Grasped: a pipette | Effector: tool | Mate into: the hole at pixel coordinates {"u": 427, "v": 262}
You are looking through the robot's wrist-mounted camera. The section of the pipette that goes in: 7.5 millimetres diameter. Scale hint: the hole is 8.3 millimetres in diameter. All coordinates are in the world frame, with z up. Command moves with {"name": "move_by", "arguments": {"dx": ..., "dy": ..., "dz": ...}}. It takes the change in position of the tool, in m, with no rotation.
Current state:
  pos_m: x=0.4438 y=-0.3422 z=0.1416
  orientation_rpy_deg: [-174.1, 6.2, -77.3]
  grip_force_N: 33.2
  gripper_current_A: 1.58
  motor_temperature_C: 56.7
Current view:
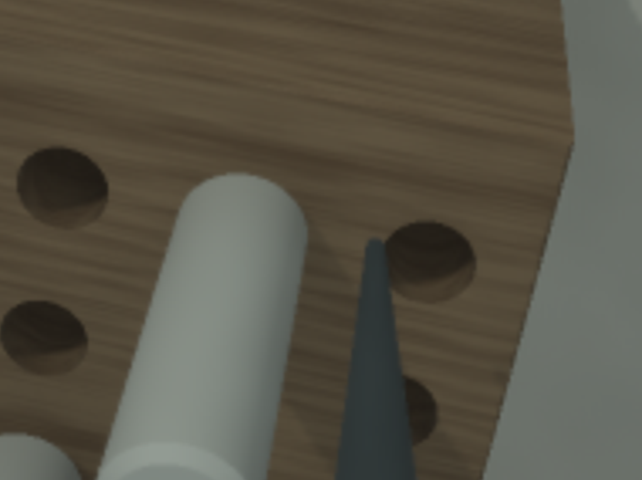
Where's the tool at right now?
x=0.4438 y=-0.3422 z=0.1416

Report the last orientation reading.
[-174.1, 6.2, -77.3]

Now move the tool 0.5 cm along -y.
{"name": "move_by", "arguments": {"dx": 0.0000, "dy": -0.0050, "dz": 0.0000}}

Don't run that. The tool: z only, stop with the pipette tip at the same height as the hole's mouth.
{"name": "move_by", "arguments": {"dx": 0.0000, "dy": 0.0000, "dz": -0.0104}}
